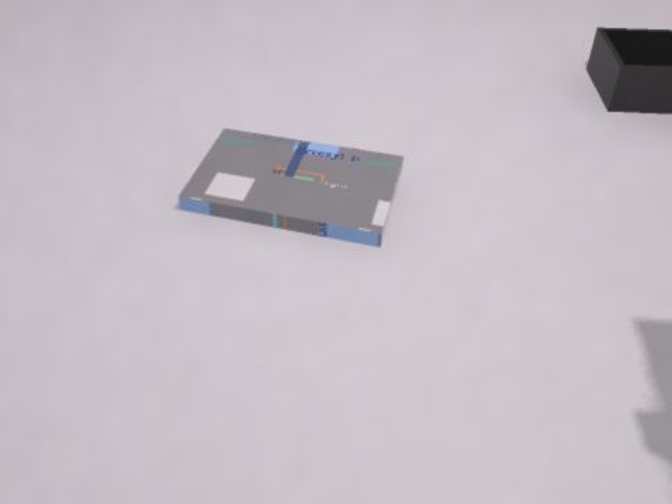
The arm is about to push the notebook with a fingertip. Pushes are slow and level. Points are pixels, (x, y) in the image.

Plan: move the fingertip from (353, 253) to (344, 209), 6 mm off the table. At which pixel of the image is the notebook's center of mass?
(295, 182)

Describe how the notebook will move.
It slides, and turns counterclockwise by about 20° (seen from above).
